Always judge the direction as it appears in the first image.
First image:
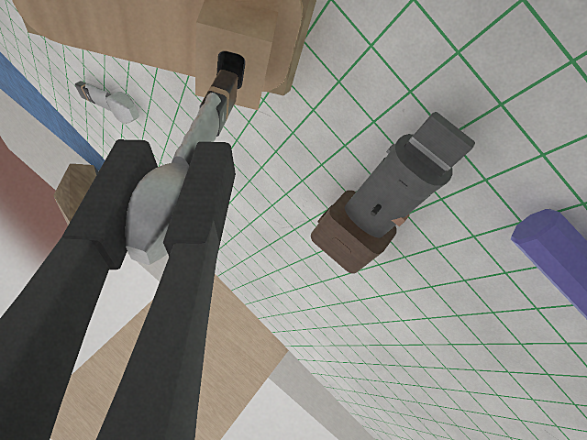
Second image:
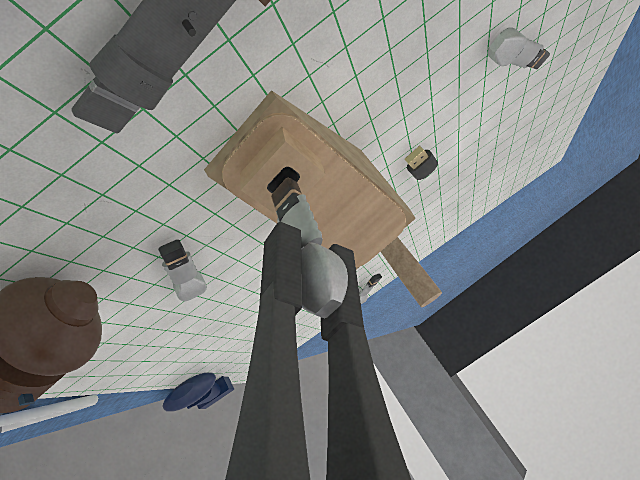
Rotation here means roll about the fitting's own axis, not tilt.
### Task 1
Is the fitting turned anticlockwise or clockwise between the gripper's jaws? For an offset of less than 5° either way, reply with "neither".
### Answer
Clockwise

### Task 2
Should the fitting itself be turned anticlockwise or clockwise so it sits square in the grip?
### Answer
Anticlockwise
